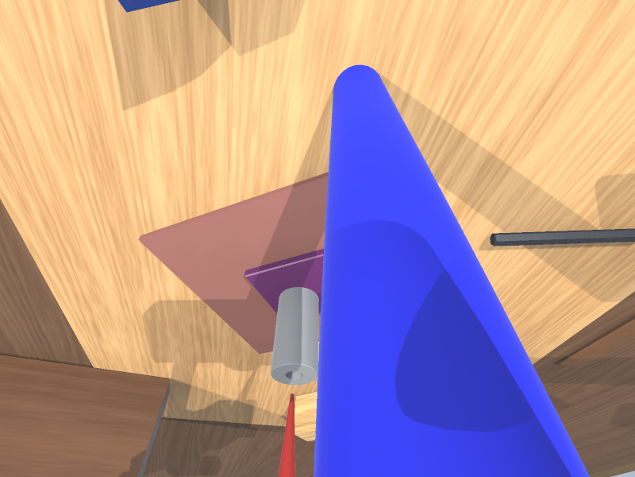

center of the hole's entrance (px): (294, 375)
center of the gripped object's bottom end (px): (292, 394)
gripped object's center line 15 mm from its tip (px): (289, 434)
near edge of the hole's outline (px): (294, 371)
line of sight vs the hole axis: 65.5°
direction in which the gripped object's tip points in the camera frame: [0.00, -0.69, 0.72]
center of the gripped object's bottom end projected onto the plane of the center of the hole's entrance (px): (293, 368)
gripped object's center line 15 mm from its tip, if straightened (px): (289, 434)
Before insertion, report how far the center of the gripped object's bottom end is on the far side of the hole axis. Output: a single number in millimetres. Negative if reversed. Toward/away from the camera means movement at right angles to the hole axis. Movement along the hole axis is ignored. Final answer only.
-6.6
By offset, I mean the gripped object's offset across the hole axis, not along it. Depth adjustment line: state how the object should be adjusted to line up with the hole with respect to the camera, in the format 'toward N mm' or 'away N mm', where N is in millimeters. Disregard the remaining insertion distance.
away 6.6 mm
